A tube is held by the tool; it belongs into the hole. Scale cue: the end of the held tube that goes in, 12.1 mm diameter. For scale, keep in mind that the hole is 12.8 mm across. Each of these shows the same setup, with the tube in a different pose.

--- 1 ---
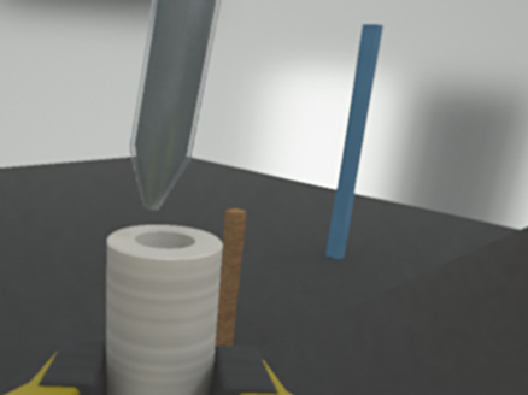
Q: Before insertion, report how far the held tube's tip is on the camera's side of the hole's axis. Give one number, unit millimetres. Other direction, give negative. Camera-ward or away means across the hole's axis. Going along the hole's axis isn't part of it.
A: 3.6

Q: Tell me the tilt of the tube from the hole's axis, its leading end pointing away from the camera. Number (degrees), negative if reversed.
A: -0.9

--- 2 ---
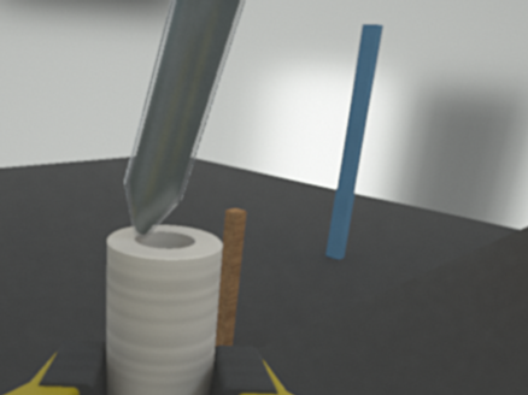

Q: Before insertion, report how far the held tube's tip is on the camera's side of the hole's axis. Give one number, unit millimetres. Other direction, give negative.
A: -1.1

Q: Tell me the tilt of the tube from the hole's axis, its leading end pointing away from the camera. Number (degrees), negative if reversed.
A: 14.0

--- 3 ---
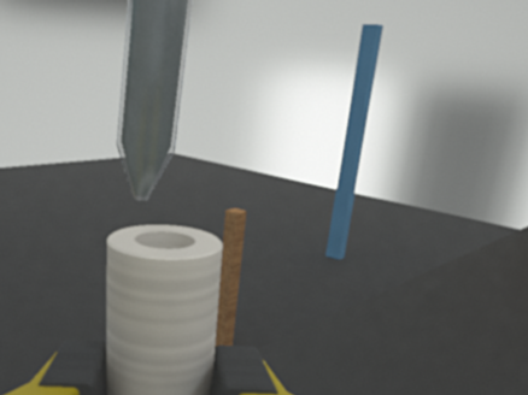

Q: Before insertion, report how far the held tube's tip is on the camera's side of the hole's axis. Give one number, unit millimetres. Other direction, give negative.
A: -4.9

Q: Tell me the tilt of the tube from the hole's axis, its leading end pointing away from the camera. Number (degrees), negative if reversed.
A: 2.0

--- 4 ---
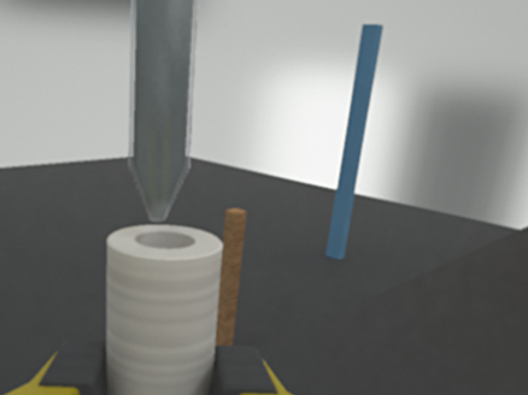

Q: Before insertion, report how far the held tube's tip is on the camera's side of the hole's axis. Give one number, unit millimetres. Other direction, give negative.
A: 1.5

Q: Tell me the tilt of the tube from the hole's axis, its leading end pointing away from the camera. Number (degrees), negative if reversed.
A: 0.0

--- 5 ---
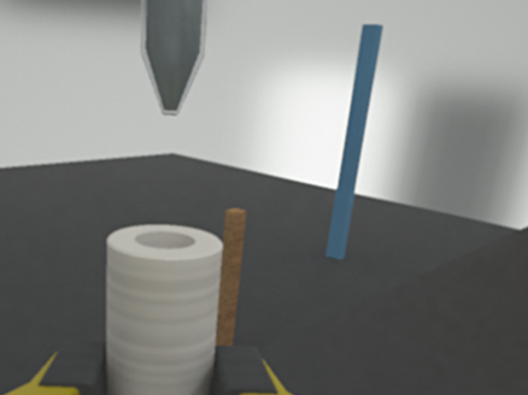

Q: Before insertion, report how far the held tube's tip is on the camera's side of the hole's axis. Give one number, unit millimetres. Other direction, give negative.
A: 0.0

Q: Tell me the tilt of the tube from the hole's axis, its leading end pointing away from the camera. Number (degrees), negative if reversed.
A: 0.0

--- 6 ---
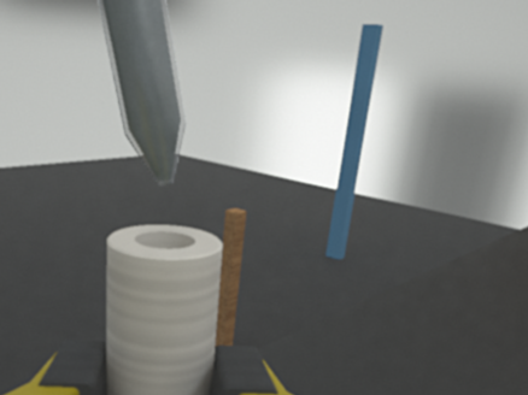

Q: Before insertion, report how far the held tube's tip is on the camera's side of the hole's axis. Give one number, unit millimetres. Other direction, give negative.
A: 1.7

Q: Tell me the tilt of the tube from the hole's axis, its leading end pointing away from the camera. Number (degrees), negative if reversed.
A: 0.8

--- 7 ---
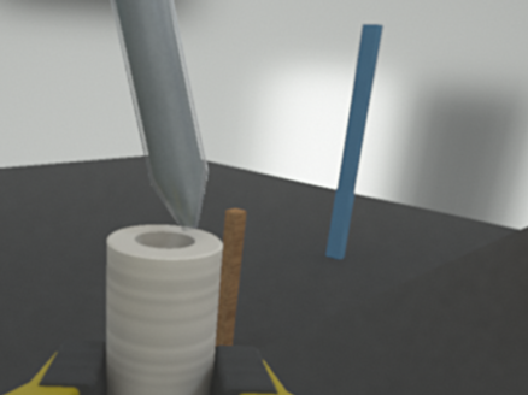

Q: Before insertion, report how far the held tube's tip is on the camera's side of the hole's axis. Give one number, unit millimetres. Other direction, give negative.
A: 1.4

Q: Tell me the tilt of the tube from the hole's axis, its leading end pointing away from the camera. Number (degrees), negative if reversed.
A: -14.3

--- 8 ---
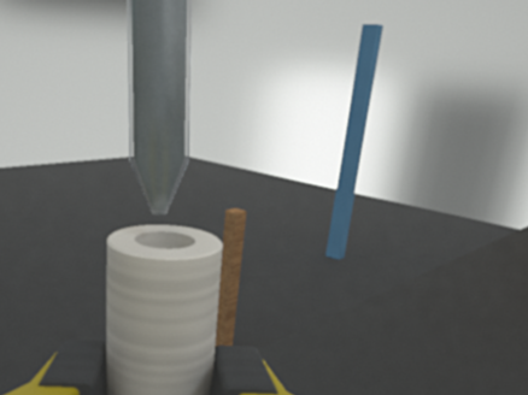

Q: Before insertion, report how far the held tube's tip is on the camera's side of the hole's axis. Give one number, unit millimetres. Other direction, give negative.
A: -0.7

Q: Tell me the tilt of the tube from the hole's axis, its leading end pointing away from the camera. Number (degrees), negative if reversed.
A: -2.3
